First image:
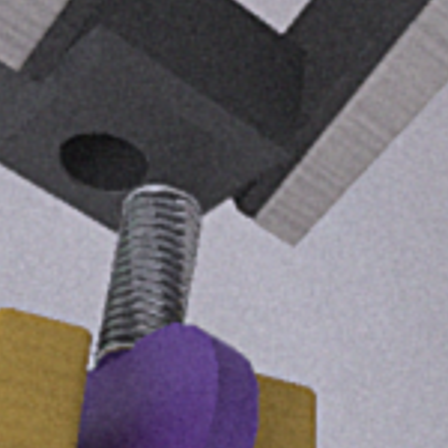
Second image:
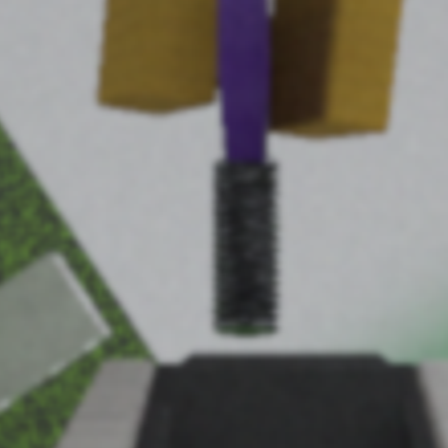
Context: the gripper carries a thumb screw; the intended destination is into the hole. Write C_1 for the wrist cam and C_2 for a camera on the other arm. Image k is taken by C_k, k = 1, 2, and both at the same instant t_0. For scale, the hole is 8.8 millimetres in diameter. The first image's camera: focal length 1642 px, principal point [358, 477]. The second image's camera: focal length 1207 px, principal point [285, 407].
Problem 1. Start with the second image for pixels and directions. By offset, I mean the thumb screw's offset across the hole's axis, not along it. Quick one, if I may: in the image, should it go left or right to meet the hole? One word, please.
right
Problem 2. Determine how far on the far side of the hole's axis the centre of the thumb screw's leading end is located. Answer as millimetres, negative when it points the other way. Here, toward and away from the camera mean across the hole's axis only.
-3.4
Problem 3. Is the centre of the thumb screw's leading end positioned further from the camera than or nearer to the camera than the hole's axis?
nearer
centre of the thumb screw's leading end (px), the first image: [164, 208]
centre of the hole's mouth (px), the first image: [103, 164]
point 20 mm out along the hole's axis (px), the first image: [69, 328]
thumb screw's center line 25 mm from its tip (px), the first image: [125, 422]
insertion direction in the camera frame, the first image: [0.08, -0.86, 0.50]
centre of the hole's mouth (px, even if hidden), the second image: [295, 371]
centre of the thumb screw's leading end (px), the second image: [245, 331]
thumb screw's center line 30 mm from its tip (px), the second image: [246, 75]
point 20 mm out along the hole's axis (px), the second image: [295, 201]
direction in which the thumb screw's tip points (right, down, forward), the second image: [0.00, 0.99, -0.13]
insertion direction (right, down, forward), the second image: [0.00, 0.99, -0.13]
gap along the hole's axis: 3.9 mm
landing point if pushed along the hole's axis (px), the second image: [245, 365]
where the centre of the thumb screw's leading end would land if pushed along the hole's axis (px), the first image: [169, 177]
